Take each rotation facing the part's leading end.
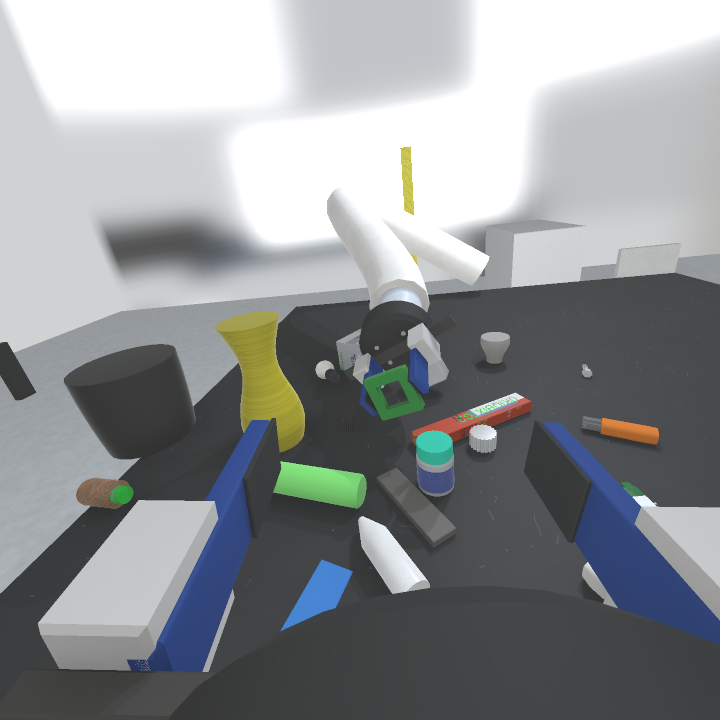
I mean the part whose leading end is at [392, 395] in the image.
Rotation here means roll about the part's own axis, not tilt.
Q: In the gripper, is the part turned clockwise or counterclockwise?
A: clockwise
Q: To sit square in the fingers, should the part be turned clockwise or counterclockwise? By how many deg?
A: counterclockwise, 6.6°
